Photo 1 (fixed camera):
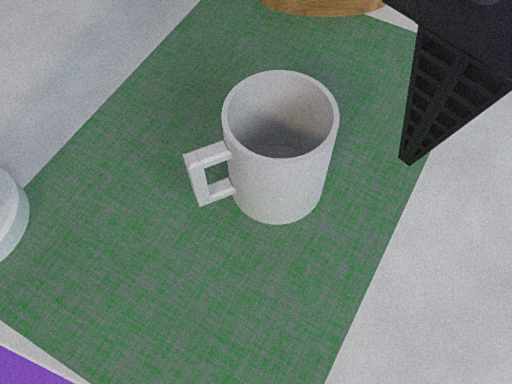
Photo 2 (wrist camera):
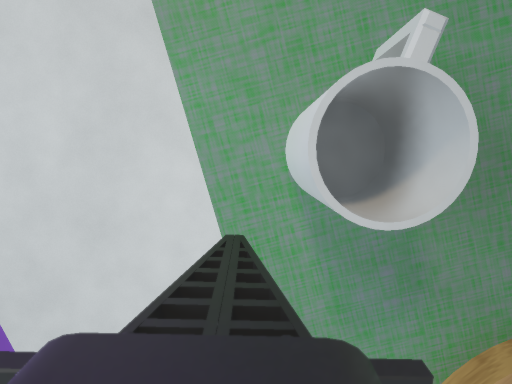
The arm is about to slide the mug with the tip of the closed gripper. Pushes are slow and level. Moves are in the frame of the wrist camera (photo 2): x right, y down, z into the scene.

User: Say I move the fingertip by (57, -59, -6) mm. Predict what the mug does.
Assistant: It slides, and turns clockwise by about 10° (seen from above).

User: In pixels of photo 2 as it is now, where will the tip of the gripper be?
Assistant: (342, 134)

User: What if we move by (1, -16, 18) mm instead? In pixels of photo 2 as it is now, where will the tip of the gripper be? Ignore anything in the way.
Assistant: (238, 214)

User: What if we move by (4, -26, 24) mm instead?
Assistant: (244, 196)
